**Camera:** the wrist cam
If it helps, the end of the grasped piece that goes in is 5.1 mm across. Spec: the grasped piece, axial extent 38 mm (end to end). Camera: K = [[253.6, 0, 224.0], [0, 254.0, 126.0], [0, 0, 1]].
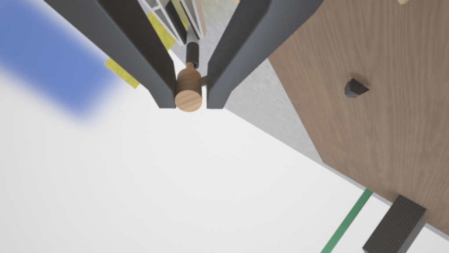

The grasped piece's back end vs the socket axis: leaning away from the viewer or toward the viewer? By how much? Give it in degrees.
Toward, 20°
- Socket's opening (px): [192, 65]
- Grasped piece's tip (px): [189, 65]
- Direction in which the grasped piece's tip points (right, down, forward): [-0.08, -0.68, 0.73]

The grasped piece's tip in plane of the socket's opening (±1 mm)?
Yes
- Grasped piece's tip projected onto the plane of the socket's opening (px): [189, 64]
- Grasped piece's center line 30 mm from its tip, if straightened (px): [188, 105]
